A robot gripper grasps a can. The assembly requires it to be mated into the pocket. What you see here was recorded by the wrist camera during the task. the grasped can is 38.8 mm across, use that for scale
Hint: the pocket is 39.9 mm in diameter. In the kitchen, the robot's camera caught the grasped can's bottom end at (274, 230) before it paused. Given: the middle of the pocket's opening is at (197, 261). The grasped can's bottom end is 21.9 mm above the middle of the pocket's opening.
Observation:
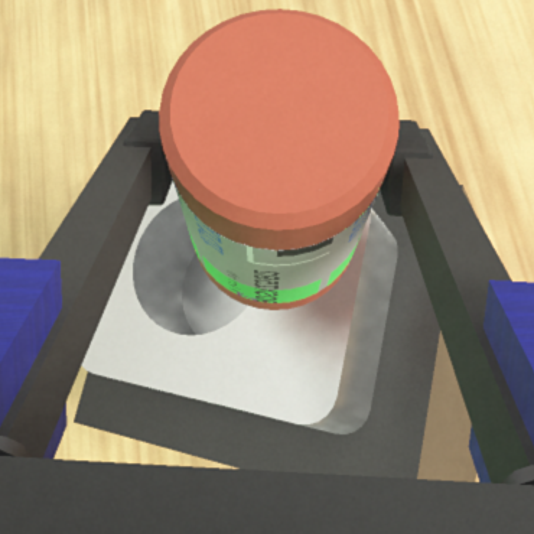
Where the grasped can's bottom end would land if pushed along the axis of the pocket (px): (301, 253)
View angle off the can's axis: 15°
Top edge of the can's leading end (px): (273, 161)
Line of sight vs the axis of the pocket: 29°
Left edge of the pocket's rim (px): (132, 268)
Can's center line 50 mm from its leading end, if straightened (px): (185, 156)
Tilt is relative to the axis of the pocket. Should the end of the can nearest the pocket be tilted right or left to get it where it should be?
right
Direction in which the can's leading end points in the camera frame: [0.02, 0.38, 0.93]
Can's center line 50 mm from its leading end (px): (276, 157)
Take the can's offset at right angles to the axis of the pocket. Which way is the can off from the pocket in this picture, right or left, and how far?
Right, 30 mm
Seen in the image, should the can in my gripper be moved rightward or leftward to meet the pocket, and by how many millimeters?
Leftward, 30 mm
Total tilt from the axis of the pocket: 20°
